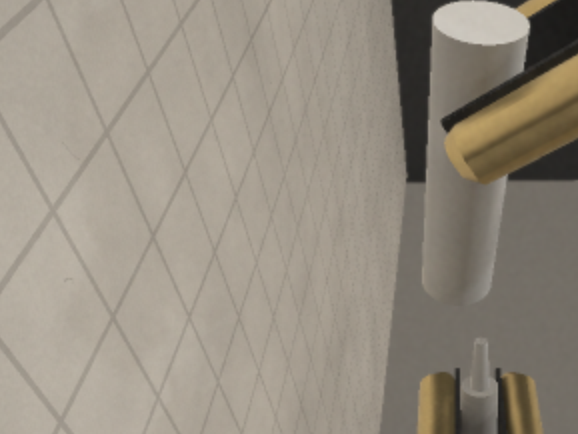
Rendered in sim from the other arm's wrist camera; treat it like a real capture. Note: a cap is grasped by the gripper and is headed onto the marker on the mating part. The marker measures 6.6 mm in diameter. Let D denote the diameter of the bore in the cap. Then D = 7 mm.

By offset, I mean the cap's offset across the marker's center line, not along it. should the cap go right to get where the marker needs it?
yes
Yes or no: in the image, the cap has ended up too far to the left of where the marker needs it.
Yes
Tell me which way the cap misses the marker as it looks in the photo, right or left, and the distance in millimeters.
Left, 3.9 millimeters
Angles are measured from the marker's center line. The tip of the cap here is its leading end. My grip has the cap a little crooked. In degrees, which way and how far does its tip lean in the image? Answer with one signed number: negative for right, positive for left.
4°
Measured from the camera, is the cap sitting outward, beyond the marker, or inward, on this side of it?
Outward
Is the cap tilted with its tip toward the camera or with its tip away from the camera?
It's tilted 15° with its tip away from the camera.
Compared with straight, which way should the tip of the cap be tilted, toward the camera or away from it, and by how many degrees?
Toward the camera, 15°
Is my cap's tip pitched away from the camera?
Yes.
